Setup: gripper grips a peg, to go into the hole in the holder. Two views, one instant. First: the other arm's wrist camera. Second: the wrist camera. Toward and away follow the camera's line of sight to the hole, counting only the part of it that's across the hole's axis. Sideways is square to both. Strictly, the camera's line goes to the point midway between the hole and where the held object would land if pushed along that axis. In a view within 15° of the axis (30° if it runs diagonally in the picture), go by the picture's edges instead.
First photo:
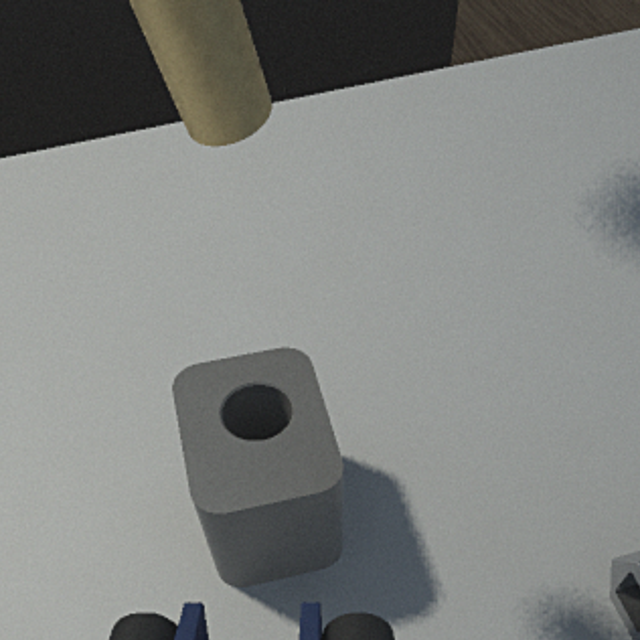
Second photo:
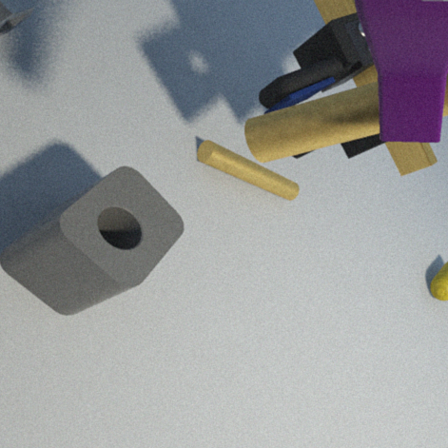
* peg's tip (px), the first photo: (229, 115)
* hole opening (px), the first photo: (256, 410)
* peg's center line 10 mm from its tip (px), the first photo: (199, 35)
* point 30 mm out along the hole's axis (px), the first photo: (237, 293)
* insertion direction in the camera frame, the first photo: [0.00, 0.53, 0.85]
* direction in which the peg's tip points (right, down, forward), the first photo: [0.20, 0.45, 0.87]
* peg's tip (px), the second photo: (257, 140)
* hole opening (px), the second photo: (121, 227)
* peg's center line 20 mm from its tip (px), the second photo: (330, 120)
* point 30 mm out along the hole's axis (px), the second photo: (188, 190)
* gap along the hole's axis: 58.5 mm
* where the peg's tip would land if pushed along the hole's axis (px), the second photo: (114, 221)
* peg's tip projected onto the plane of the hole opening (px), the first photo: (269, 407)

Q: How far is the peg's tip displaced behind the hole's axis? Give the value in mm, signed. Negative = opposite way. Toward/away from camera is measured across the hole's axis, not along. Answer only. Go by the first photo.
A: 0.4

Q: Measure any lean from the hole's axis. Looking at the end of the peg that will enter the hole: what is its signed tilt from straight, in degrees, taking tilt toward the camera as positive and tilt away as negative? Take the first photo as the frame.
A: -3°

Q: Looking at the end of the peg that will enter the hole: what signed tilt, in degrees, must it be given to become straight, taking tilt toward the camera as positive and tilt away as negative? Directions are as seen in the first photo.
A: 3°

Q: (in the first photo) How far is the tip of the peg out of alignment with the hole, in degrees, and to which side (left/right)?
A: 12 degrees, right

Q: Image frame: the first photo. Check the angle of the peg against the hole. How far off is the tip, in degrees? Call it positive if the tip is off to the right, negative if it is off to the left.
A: +12°

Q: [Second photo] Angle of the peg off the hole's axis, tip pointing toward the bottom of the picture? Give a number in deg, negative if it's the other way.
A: -12
